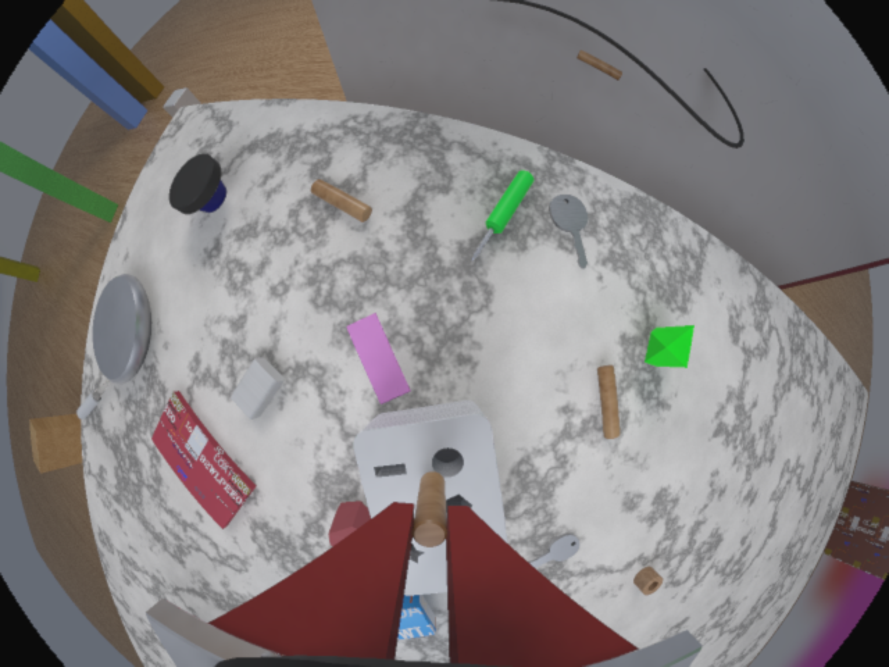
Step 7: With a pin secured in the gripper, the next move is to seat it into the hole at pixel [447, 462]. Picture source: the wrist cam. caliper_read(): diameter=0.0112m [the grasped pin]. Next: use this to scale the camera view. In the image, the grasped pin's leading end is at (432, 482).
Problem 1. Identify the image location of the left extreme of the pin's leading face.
(422, 481)
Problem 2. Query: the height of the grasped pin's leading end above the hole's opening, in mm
2.0 mm
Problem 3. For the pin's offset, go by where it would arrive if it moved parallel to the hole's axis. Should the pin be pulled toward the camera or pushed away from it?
pulled
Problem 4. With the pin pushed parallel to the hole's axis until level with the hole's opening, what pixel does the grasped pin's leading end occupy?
(432, 480)
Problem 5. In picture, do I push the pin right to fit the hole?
Yes
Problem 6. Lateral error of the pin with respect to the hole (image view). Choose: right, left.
Left
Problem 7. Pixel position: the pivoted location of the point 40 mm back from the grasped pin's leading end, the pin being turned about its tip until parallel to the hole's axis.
(429, 526)
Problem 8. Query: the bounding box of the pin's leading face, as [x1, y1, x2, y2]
[422, 472, 443, 491]
